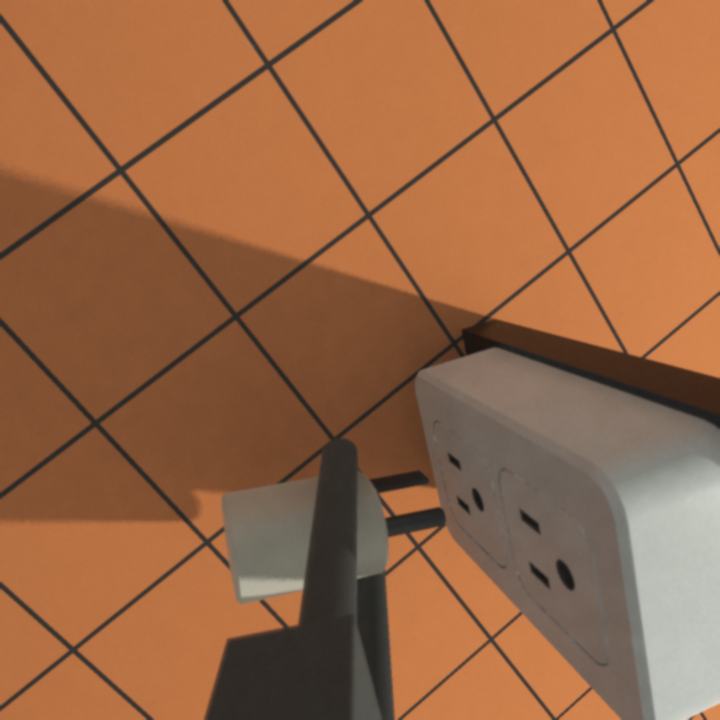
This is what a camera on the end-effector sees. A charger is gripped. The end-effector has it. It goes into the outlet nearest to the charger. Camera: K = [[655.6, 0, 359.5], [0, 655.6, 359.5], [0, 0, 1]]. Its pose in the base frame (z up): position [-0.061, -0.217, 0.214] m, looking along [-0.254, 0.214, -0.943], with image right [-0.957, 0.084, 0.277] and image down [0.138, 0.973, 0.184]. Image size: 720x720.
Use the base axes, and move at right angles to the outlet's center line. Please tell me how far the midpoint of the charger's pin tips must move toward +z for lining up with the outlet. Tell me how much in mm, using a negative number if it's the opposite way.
+6.0
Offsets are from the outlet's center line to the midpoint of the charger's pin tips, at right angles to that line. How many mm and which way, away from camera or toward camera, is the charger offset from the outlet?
7.3 mm away from the camera.
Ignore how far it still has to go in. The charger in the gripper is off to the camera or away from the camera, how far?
Away from the camera, 7.3 mm.
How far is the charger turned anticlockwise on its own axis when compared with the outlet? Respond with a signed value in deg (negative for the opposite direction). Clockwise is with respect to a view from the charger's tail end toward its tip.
-1
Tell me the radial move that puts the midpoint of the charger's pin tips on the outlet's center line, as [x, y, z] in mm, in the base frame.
[0.6, -4.2, 6.0]
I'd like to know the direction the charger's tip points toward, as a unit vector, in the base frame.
[-1.00, 0.01, -0.01]
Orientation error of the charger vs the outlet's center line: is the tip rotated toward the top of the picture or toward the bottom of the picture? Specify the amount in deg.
8 deg down
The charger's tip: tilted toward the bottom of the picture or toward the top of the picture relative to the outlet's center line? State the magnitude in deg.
8 deg down
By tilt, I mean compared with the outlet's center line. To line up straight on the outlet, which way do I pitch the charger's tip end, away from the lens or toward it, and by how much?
Toward the lens, 5°
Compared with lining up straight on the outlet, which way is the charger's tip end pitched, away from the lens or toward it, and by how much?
Away from the lens, 5°
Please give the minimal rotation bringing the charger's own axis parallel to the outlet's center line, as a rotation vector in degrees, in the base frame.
[0, 0, 9]
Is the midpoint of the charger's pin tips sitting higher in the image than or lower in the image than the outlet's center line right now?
Lower
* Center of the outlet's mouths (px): x=467, y=490
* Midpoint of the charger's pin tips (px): x=433, y=506
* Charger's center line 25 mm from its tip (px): x=341, y=525
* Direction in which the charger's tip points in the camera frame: [0.96, -0.13, 0.26]
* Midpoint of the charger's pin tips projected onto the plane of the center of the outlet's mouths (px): x=460, y=496
